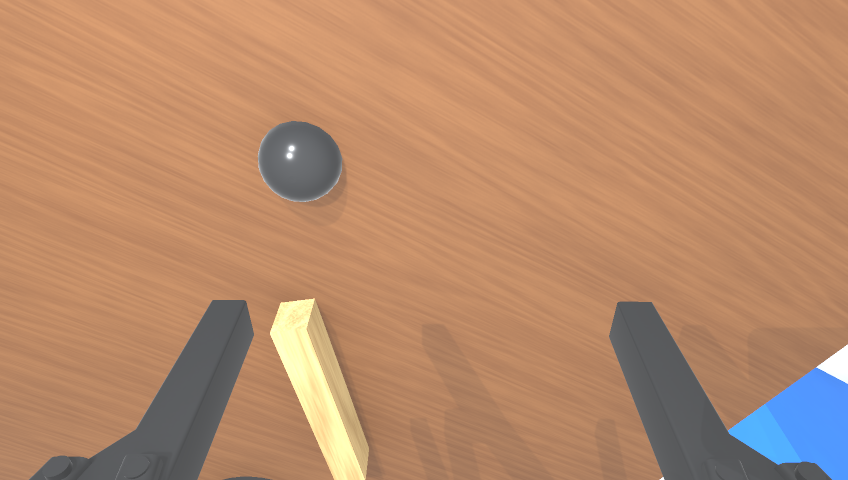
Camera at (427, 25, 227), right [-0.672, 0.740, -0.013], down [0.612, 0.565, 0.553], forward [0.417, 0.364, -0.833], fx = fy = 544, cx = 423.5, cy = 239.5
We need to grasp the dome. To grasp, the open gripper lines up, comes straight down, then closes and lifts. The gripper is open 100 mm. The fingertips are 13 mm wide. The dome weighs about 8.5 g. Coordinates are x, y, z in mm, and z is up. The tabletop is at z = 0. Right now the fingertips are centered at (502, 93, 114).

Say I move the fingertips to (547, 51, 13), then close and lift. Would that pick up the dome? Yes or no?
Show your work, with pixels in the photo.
Open fingertips: (177, 170) and (405, 170)
Their height above the table: 13 mm
Way in: clear.
The fingers overlap it by 6 mm from their tips.
They meet a corner or a slope.
That's too steep for friction to hold.
Answer: No

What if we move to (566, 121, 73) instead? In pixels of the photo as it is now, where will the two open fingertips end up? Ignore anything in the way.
(253, 371) and (498, 372)

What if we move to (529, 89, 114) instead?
(188, 360) and (529, 362)

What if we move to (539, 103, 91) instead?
(235, 344) and (524, 346)

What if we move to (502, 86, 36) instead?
(291, 175) and (546, 175)

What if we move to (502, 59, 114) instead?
(133, 248) and (528, 250)

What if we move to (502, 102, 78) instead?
(303, 259) and (599, 260)

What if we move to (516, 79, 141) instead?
(136, 396) and (560, 399)

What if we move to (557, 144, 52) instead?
(321, 350) and (544, 351)
